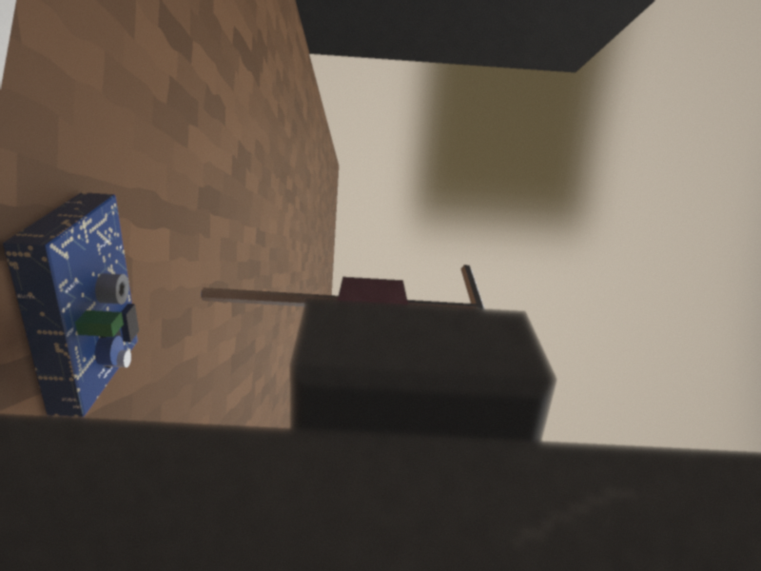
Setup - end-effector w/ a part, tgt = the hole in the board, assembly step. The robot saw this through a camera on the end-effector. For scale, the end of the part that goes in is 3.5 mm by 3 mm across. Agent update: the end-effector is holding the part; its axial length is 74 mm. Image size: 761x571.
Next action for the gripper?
It's lined up and straight, so push it straight in.
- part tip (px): (202, 294)
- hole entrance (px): (122, 289)
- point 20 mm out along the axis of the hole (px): (200, 293)
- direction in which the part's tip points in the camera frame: [-1.00, -0.06, -0.03]
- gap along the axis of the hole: 20.5 mm
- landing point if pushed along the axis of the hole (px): (122, 289)
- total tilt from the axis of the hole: 0 degrees
